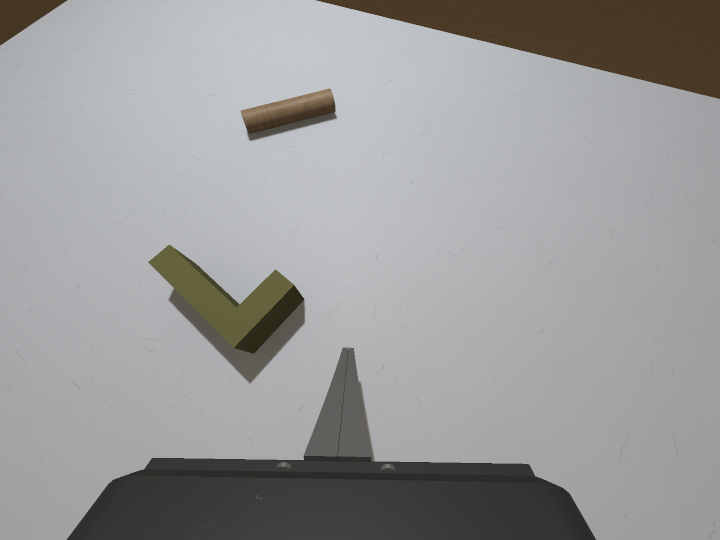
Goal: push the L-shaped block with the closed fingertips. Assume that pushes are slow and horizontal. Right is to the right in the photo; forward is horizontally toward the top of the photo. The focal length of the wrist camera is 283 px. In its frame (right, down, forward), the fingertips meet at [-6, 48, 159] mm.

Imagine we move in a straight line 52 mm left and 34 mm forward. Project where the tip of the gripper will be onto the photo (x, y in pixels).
[265, 297]

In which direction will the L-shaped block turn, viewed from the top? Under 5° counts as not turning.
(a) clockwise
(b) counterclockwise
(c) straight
b

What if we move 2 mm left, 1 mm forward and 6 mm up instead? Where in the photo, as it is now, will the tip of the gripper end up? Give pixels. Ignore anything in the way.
[343, 353]

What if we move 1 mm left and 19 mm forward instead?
[348, 322]

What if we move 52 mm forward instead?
[349, 270]

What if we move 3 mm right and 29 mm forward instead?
[354, 305]

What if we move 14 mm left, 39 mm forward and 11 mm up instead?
[324, 284]

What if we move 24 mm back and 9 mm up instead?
[346, 404]

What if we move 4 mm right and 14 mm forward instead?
[355, 330]

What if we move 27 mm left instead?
[300, 355]
